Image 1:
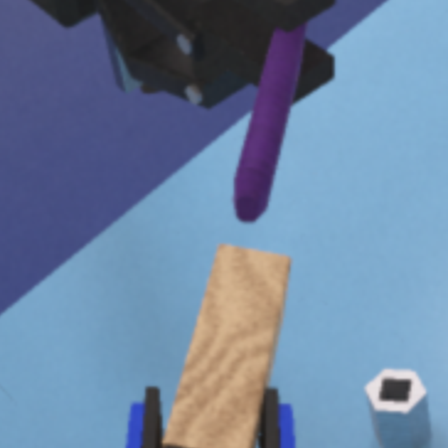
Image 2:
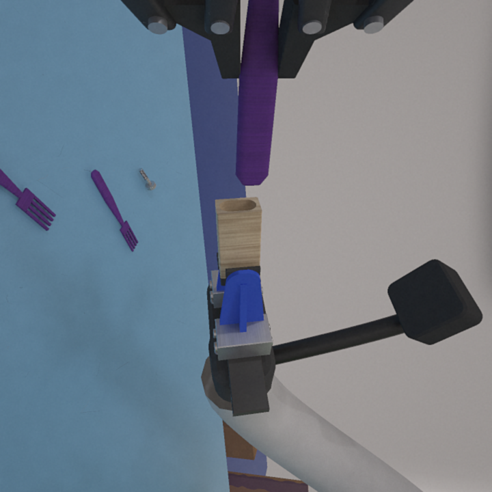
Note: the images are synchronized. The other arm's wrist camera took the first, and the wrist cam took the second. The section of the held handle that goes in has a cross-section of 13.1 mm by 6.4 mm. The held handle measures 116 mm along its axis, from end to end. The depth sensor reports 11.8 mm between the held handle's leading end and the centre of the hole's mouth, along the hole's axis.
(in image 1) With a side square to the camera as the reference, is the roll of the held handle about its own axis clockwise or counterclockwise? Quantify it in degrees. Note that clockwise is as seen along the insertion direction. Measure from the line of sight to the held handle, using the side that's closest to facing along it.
6 degrees clockwise
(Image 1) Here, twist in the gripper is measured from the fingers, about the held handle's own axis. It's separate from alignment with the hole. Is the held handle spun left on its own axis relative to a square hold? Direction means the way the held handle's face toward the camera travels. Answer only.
no
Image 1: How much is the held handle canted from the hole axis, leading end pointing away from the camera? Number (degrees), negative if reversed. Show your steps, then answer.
Leading end at (246, 209)
30 mm back along its center line: (277, 90)
If it were straight, that would be at (277, 96)
The difference has a component of 5.7 px towards the camera
At about 3.91 px/mm, that's 5.7 / 3.91 = 1.5 mm
Its rear end leans asin(1.5 / 30) = 3° that way, so its leading end points away from the camera
Answer: 3
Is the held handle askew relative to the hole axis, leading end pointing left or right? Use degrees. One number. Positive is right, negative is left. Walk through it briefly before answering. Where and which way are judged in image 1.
Leading end at (246, 209)
30 mm back along its center line: (277, 90)
If it were straight, that would be at (277, 96)
The difference has a component of 1.4 px left
At about 5.12 px/mm, that's 1.4 / 5.12 = 0.3 mm
Its rear end leans asin(0.3 / 30) = 1° that way, so its leading end points right
Answer: 1
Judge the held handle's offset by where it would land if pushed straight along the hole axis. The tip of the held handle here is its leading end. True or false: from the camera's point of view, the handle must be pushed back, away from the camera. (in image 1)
True
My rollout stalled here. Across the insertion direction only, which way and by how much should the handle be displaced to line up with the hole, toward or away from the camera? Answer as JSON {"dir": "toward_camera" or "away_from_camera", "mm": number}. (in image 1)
{"dir": "away_from_camera", "mm": 4.7}
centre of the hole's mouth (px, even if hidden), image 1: (252, 283)
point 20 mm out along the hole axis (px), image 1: (273, 198)
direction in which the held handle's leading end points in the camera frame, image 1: [-0.20, 0.82, -0.53]
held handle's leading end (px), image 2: (251, 183)
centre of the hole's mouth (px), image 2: (238, 205)
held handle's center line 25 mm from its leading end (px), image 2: (255, 120)
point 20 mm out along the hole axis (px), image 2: (237, 161)
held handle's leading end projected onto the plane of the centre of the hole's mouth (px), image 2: (251, 208)
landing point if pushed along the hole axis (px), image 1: (232, 262)
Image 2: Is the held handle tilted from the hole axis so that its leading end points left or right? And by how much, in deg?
3 degrees left
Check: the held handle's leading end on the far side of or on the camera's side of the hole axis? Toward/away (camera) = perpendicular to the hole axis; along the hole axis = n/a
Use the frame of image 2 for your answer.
camera's side
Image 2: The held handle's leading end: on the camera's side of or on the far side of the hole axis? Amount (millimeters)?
2.9 mm to the camera's side
